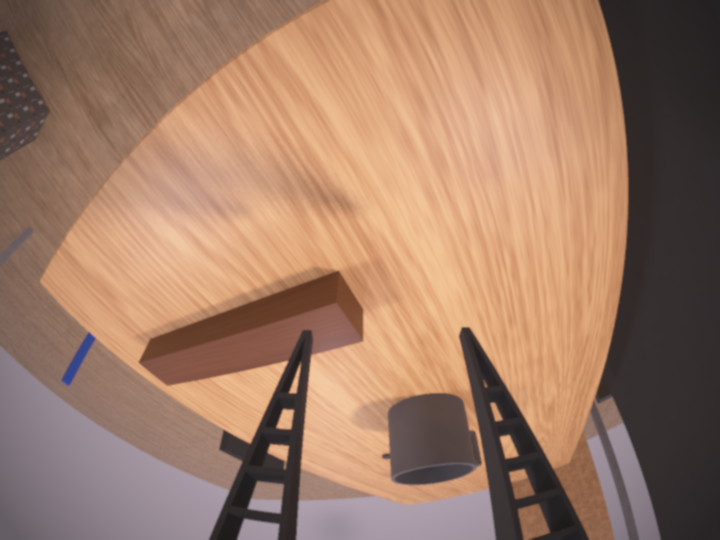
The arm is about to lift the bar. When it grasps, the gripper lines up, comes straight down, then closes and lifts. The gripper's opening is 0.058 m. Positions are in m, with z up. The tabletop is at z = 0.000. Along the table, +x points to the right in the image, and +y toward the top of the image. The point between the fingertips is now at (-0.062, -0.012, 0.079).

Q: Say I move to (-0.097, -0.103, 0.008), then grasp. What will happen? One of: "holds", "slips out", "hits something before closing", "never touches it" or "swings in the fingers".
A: hits something before closing
